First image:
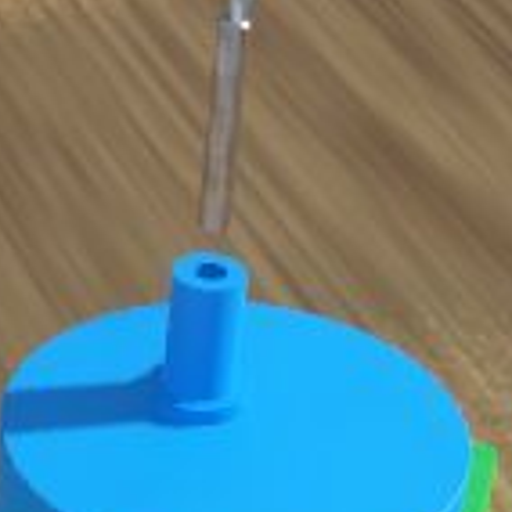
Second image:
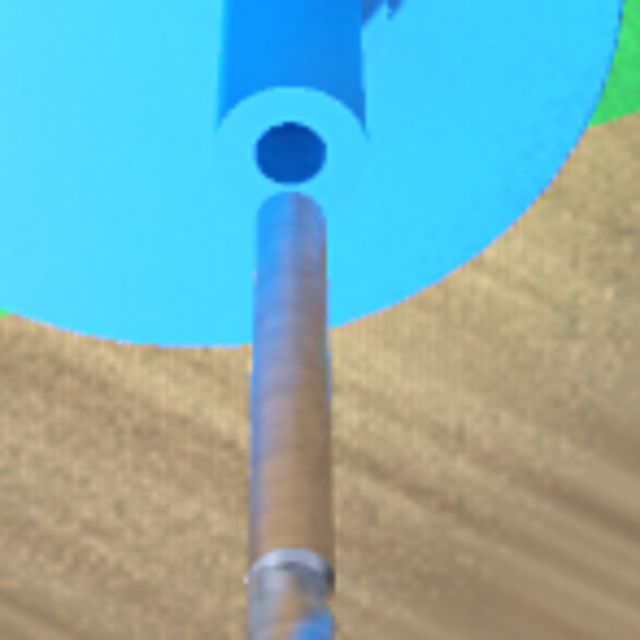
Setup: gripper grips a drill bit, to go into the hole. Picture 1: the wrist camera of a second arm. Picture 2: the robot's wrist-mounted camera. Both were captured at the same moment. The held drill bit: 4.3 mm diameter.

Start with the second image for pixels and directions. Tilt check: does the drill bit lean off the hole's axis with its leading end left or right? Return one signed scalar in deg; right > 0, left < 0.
0
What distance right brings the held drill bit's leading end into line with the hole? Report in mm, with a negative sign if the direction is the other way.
0.0
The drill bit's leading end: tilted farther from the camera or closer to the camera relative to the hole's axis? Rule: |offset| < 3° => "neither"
neither
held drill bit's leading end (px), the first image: x=213, y=226
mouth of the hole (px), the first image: x=209, y=271
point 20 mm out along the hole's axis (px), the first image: x=223, y=132
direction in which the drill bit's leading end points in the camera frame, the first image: [-0.12, 0.90, 0.42]
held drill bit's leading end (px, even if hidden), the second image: x=290, y=217
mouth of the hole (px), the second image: x=290, y=153
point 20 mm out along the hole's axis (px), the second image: x=290, y=372
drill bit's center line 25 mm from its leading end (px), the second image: x=291, y=532
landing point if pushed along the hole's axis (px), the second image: x=290, y=152
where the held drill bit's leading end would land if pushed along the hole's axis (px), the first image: x=209, y=271
